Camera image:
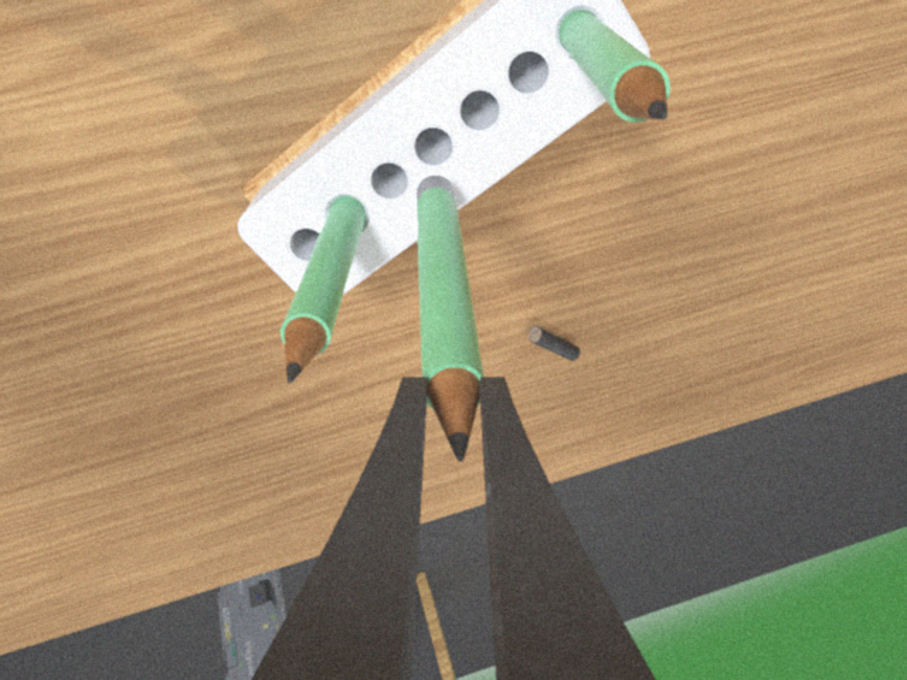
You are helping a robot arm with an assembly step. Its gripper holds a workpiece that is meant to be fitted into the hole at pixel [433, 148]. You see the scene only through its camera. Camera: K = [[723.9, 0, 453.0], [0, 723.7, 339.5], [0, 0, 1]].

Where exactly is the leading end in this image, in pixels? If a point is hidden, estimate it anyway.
[435, 192]

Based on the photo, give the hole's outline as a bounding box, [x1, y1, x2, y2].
[413, 128, 452, 167]

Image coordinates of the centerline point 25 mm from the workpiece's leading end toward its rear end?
[437, 219]

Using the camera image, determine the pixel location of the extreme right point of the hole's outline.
[452, 149]

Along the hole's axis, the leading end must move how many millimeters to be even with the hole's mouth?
11.5 mm

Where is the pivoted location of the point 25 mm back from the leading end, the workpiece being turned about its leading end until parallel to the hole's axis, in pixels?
[433, 218]

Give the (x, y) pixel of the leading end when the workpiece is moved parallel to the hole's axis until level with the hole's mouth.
[435, 181]

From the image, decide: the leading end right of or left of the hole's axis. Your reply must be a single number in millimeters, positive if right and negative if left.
1.8

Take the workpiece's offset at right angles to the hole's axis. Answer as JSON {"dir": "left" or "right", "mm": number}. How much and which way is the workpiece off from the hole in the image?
{"dir": "right", "mm": 1.8}

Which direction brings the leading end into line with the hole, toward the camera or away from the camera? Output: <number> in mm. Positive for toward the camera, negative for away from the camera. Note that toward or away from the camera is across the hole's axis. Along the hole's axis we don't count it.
12.1

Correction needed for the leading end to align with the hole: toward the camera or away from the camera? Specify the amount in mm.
12.1 mm toward

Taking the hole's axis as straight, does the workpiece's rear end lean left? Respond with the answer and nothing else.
no

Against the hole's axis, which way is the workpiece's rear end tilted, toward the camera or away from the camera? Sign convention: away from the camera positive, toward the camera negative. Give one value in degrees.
0
